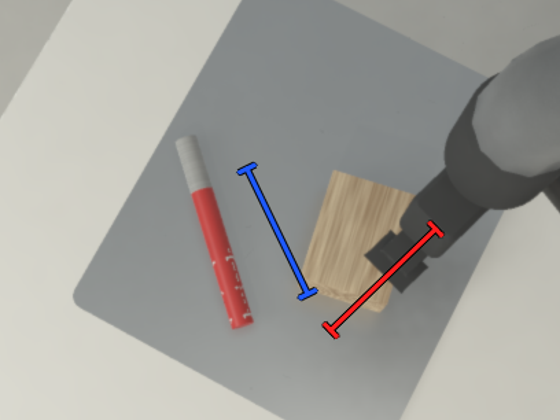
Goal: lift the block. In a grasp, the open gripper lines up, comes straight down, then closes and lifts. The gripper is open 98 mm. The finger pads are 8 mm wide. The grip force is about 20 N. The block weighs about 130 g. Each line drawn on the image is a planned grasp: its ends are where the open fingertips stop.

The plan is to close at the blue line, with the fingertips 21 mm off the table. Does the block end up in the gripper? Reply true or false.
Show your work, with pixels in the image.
Open fingertips: (246, 168) and (307, 294)
Way in: clear.
The fingers overlap it by 26 mm from their tips.
They only catch its edge, so the first finger pushes it aside.
Answer: false
